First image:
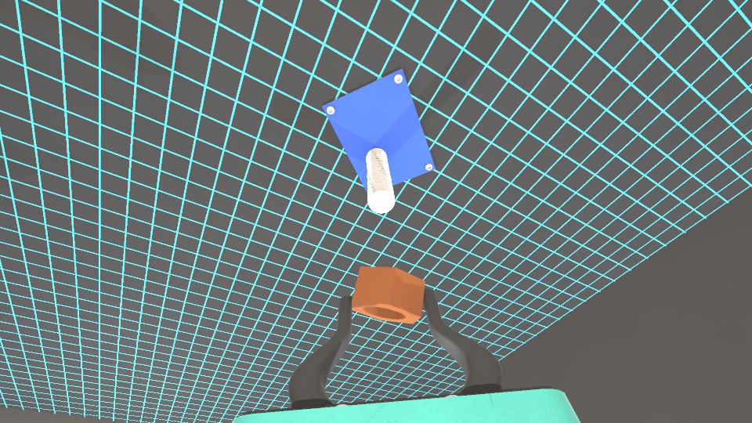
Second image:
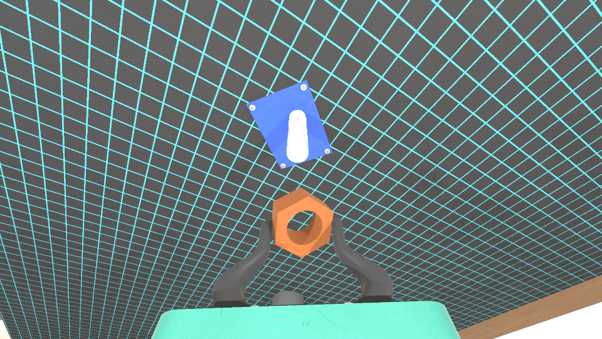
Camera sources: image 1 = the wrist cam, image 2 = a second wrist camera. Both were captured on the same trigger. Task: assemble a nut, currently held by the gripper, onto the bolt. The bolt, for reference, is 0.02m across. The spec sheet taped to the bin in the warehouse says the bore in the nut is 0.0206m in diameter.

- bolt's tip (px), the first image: (381, 202)
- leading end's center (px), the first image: (390, 279)
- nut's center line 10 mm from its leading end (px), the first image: (386, 298)
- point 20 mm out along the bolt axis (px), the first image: (383, 219)
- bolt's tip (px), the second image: (297, 154)
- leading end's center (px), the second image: (297, 215)
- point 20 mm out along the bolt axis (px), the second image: (297, 167)
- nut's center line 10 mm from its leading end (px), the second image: (301, 222)
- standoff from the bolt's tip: 72 mm
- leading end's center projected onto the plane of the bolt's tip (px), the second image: (297, 154)
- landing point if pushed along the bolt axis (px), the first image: (381, 202)

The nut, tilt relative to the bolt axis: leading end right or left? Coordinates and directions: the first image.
right

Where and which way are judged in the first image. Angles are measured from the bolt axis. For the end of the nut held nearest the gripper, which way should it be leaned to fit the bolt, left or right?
right

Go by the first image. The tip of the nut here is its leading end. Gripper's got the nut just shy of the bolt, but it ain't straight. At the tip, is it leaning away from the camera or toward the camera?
Toward

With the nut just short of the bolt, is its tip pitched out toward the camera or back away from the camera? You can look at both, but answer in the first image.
Out toward the camera

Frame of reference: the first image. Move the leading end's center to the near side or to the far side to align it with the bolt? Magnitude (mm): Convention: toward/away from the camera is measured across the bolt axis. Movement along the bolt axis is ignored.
0 mm

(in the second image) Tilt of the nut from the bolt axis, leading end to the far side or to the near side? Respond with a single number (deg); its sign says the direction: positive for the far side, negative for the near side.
23

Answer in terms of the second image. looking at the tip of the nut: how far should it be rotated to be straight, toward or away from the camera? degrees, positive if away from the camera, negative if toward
-23°
